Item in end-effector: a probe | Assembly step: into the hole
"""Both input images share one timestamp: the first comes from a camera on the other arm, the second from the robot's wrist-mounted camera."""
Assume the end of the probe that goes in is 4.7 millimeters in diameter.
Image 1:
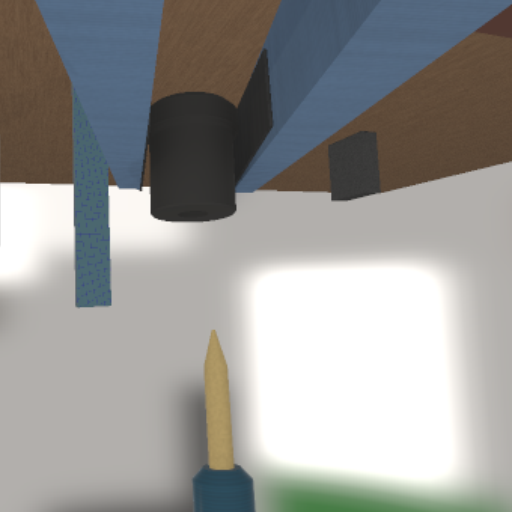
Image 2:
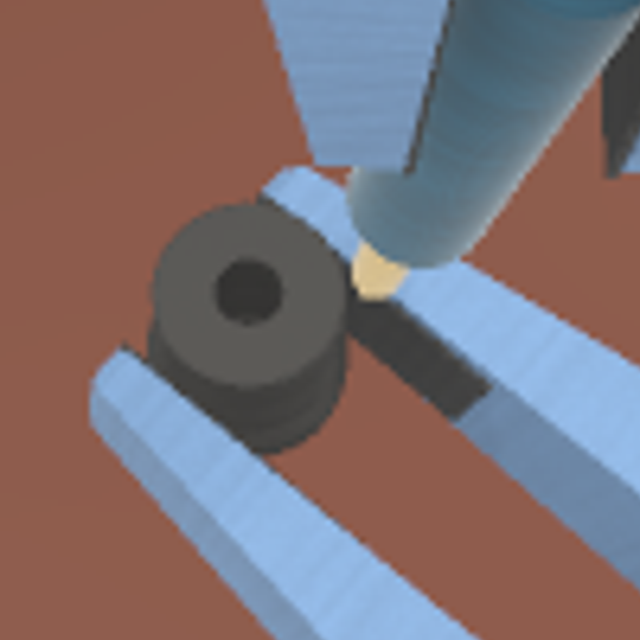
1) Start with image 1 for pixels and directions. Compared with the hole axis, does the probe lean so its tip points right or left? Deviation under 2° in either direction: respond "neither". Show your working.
Tip at x=213, y=330
30 mm back along its center line: x=223, y=497
If it were straight, that would be at x=219, y=491
The difference has a component of 3.1 px right
At about 5.44 px/mm, that's 3.1 / 5.44 = 0.6 mm
Its back end leans asin(0.6 / 30) = 1° that way, so its tip points left
Final answer: neither

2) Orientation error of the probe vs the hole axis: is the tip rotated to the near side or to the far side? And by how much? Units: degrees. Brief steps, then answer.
If it were straight, the probe would be seen about 93° from end-on
It's seen about 86° from end-on
Its back end leans 93 - 86 = 7° to the near side, so its tip points to the far side
Final answer: Far side, 7°

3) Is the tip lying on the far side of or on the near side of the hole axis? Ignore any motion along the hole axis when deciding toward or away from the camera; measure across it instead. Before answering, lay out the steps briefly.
Image 1: tip at x=213, y=330, hole at x=193, y=214
Image 2: tip at x=364, y=293, hole at x=248, y=291
Let g be the gap along the axis, d the offset away from image 1's camera, and s the offset to the right in image 1
s ≈ 3.5 mm
In image 1 it looks 23.3 mm out along the axis: 0.98 g + 0.21 d = 23.3
In image 2 it looks 10.5 mm across the axis (right is positive): -0.88 d - 0.47 s = 10.5
Solving: g = 26.7 mm, d = -13.8 mm
Final answer: Near side

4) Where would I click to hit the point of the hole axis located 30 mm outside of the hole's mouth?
x=197, y=341

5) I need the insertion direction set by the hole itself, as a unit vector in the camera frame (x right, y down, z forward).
[-0.02, -0.99, 0.16]

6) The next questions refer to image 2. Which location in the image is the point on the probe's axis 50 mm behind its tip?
x=483, y=85

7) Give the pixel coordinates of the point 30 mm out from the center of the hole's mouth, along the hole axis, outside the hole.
x=250, y=179

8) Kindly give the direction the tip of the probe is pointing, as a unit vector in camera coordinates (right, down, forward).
[-0.13, 0.22, 0.97]

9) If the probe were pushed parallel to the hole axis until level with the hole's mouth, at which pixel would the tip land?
x=347, y=380

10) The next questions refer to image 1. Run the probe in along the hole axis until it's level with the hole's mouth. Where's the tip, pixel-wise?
x=208, y=199
